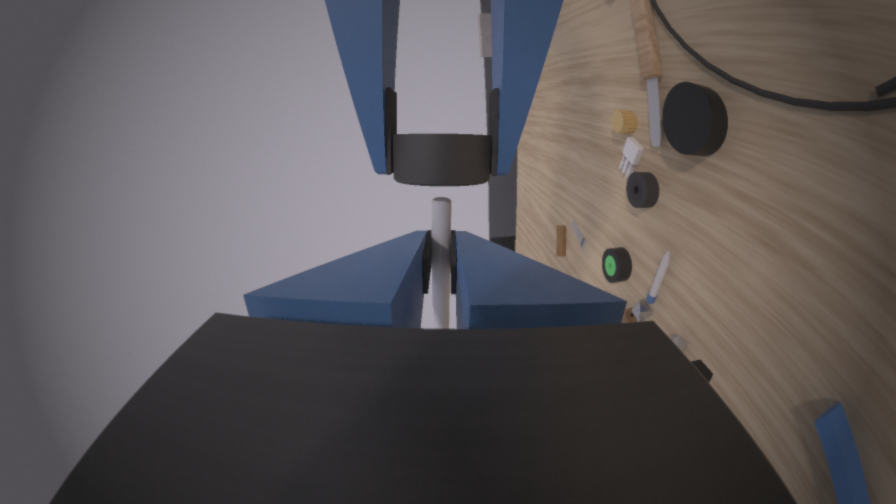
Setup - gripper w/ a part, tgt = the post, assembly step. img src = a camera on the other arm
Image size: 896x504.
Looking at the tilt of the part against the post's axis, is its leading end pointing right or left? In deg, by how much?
0°
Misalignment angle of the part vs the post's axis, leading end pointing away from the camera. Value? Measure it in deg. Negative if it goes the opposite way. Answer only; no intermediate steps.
-5
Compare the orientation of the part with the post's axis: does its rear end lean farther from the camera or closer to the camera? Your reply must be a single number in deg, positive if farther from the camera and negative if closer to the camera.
5
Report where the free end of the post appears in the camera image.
[441, 199]
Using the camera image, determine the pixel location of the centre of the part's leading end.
[441, 179]
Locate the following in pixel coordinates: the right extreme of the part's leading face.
[489, 180]
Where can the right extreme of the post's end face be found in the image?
[449, 199]
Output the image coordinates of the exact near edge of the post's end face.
[441, 201]
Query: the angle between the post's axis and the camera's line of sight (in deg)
74°
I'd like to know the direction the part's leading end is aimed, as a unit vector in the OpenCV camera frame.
[-0.01, 0.94, 0.35]
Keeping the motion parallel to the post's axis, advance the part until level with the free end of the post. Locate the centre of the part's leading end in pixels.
[441, 199]
